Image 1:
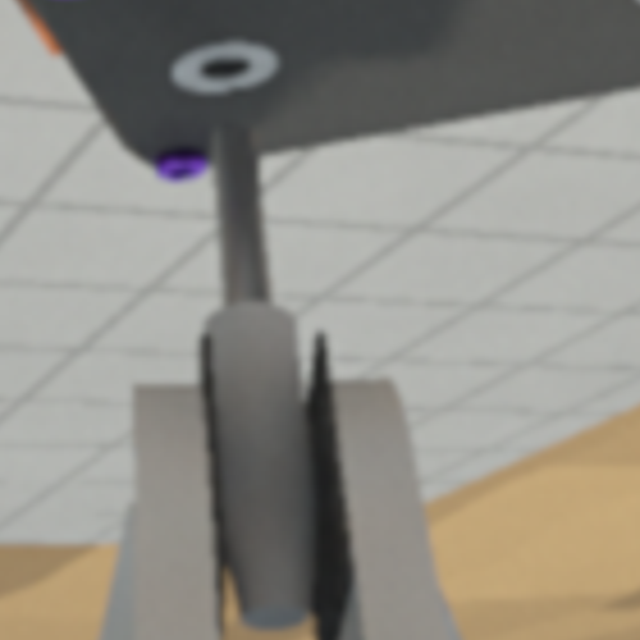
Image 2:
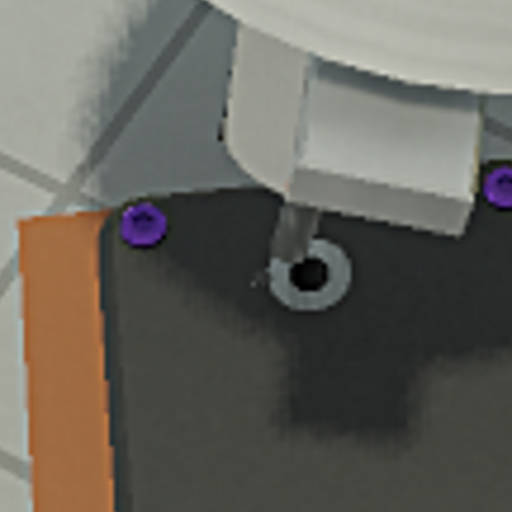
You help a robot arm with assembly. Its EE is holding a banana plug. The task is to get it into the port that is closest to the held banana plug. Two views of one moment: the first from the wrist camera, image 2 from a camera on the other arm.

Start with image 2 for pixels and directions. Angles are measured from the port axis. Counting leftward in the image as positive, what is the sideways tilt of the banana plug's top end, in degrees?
-11°
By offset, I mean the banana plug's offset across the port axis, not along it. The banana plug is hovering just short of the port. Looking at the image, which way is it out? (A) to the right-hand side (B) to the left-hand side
B
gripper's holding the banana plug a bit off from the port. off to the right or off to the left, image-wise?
to the left
